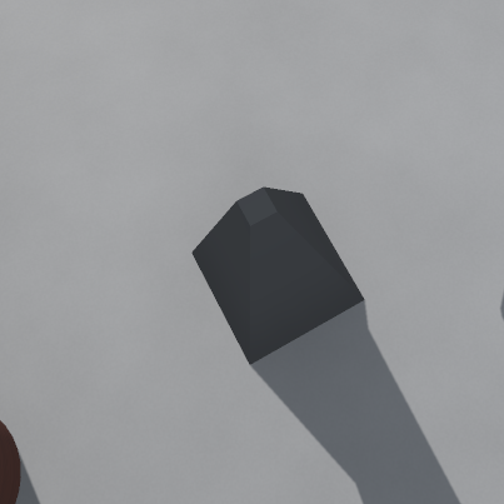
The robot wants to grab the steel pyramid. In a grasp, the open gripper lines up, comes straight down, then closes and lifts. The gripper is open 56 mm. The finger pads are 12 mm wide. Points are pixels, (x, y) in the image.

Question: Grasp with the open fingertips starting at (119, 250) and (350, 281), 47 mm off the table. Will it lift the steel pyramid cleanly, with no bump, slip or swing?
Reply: No.
